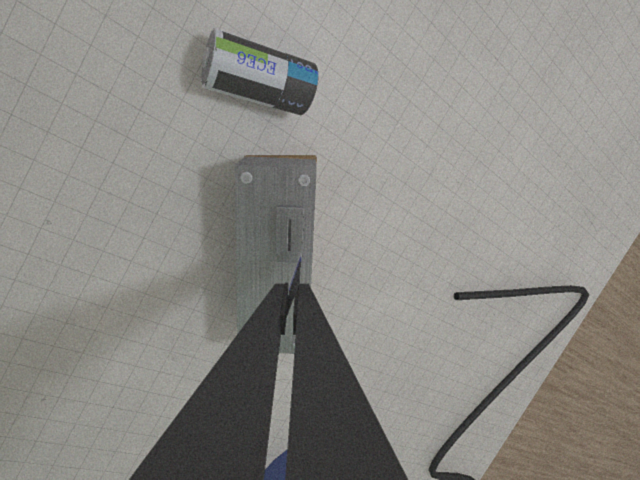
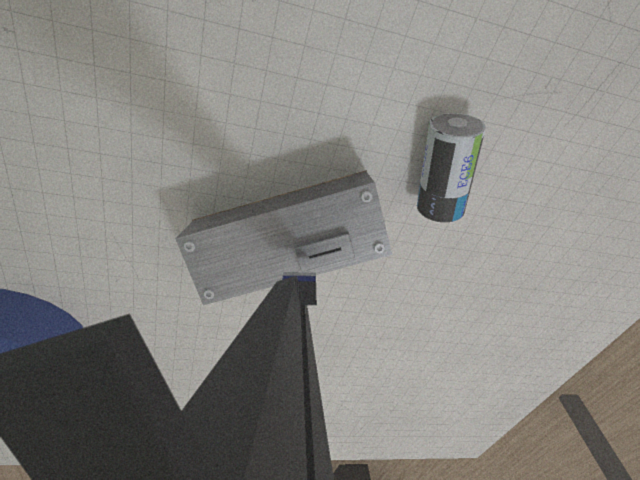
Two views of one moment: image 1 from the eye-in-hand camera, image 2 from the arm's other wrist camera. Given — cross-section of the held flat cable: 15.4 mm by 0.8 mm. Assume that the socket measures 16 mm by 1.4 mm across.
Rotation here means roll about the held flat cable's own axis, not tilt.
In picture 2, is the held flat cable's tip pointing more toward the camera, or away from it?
Away

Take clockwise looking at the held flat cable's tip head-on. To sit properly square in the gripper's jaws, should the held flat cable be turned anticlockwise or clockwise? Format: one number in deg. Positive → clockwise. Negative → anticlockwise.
19

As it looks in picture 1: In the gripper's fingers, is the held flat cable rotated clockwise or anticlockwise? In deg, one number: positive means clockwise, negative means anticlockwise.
19

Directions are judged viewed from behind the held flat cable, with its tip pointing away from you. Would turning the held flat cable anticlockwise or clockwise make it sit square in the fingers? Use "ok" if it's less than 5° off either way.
Anticlockwise

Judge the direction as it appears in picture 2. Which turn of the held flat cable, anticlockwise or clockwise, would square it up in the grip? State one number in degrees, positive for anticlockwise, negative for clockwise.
19
